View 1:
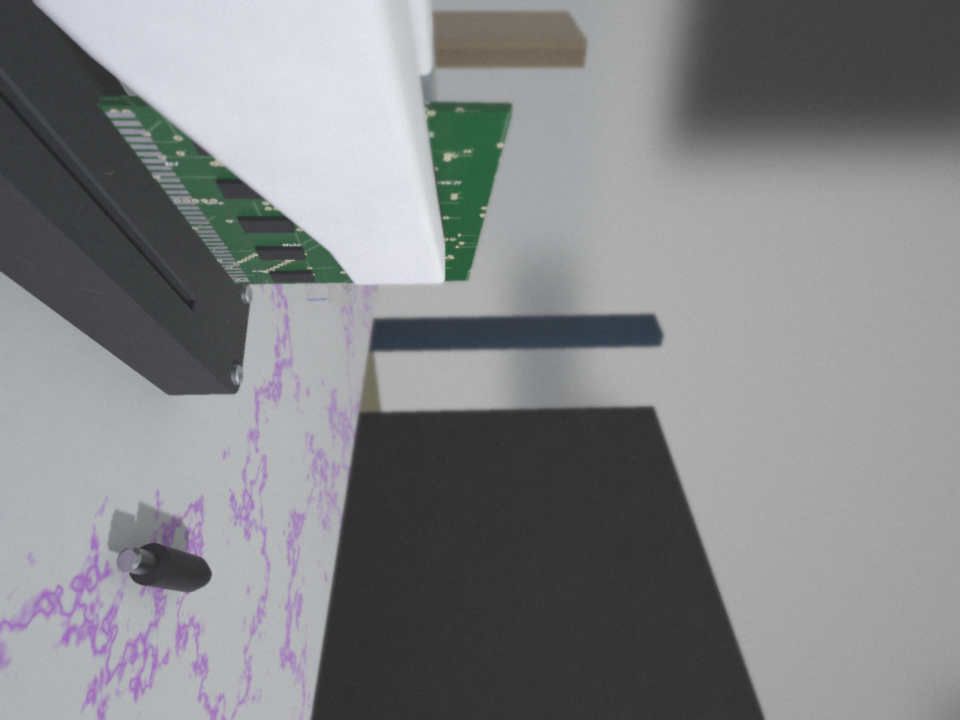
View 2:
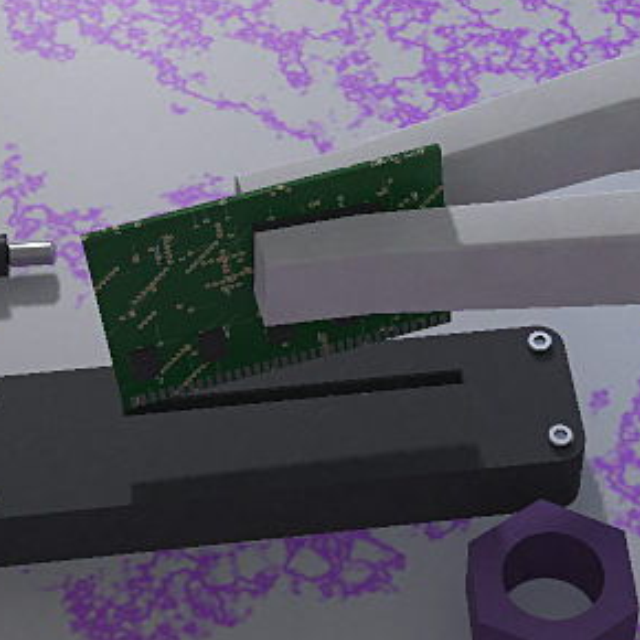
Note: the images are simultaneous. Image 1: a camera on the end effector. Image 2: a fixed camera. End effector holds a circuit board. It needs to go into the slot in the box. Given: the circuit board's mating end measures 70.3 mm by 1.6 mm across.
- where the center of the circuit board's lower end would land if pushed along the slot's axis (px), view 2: (289, 397)
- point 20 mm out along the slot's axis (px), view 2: (292, 333)
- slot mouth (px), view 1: (119, 218)

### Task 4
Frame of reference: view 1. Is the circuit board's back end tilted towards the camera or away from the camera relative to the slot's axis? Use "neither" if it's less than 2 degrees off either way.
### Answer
away
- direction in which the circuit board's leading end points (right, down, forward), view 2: [0.03, 0.65, 0.76]
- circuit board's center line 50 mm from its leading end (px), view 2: (266, 213)
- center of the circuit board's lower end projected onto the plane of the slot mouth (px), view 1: (123, 217)

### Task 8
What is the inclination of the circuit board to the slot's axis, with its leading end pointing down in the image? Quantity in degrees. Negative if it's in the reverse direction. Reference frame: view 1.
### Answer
0
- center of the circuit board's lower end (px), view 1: (185, 216)

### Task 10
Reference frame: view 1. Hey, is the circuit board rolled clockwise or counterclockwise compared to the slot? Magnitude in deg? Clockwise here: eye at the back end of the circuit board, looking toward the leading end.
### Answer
counterclockwise, 9 degrees

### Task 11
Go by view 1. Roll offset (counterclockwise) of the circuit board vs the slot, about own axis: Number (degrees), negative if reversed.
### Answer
9
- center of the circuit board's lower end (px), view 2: (288, 363)
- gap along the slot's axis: 0.0115 m
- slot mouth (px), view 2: (294, 392)
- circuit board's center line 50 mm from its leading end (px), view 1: (450, 215)

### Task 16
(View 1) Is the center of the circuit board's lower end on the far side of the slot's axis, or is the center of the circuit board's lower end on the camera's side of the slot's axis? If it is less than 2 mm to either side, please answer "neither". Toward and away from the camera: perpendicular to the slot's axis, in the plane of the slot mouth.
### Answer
neither

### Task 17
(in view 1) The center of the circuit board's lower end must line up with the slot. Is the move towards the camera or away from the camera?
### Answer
towards

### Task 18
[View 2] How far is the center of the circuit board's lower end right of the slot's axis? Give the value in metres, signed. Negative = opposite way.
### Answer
-0.0009

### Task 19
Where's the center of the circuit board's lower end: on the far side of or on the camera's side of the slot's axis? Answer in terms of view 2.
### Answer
camera's side

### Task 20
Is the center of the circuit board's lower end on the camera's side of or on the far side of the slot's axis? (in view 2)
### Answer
camera's side
